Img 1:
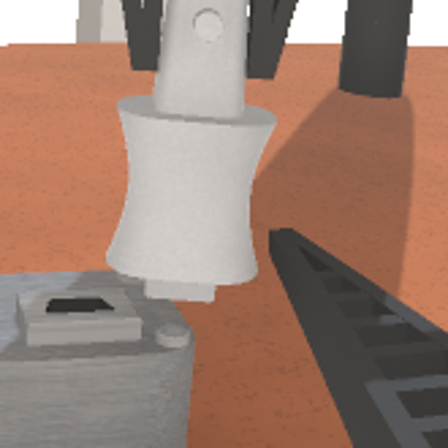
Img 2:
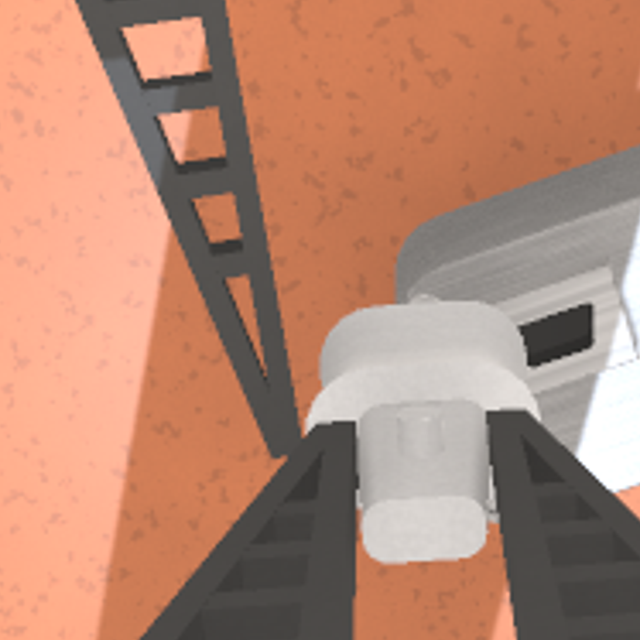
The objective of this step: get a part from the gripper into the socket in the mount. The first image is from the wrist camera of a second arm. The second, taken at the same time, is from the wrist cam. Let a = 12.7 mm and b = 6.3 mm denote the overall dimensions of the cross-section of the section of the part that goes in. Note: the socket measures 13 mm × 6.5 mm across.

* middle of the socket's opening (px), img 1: (77, 305)
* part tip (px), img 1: (178, 293)
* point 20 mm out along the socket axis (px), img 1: (82, 201)
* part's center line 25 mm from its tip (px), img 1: (192, 162)
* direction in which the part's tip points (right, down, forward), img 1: [-0.08, 0.92, 0.38]
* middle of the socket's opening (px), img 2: (554, 337)
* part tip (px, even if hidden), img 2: (423, 354)
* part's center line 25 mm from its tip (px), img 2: (424, 411)
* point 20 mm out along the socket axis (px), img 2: (569, 382)
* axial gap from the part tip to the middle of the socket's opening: 3.6 mm
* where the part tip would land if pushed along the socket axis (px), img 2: (423, 347)
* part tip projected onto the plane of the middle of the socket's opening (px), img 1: (177, 311)

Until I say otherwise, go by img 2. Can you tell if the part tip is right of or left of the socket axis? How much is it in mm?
18.3 mm left

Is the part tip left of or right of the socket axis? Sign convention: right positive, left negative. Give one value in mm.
-18.3

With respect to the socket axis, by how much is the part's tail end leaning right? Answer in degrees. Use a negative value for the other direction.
-1

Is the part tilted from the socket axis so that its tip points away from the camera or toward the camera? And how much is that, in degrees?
1° away

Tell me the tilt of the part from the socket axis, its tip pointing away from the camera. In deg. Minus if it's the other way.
1

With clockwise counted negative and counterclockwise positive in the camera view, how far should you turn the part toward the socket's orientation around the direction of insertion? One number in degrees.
+16°

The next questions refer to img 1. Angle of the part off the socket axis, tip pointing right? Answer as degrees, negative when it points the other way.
-1
